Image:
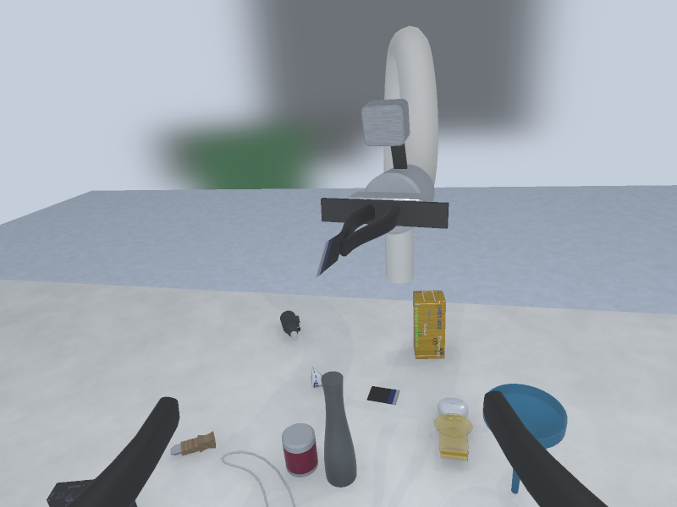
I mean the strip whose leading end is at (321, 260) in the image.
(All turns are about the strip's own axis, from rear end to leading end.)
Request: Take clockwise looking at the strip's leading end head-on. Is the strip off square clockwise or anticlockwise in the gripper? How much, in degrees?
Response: Clockwise, 18 degrees
